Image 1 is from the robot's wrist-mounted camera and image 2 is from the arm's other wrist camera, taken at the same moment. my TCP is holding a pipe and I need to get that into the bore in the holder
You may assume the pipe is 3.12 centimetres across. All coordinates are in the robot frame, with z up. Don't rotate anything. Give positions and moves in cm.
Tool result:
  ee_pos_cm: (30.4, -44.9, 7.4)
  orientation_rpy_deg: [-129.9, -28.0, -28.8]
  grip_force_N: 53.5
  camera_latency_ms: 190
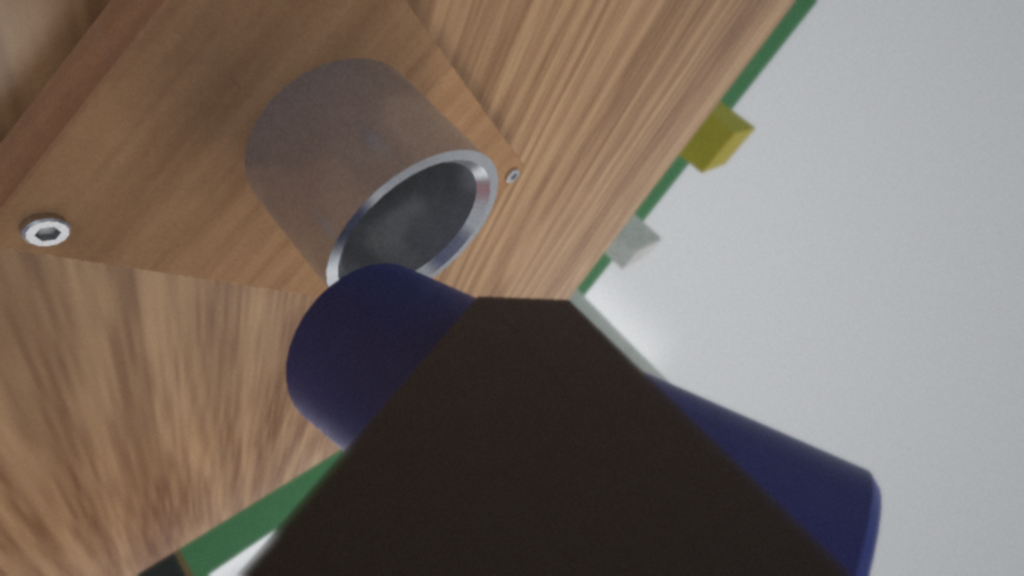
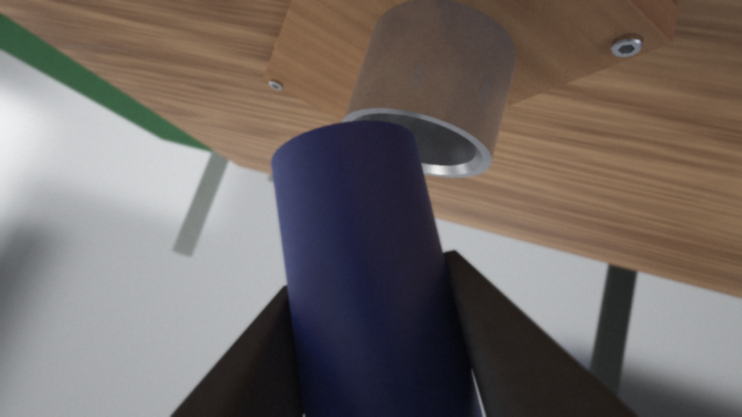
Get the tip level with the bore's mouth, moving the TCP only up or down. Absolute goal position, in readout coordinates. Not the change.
(30.4, -44.9, 6.2)
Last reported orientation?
[-129.9, -28.0, -28.8]
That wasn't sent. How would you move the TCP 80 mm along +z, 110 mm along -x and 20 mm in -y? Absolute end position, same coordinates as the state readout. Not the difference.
(19.4, -46.9, 15.4)
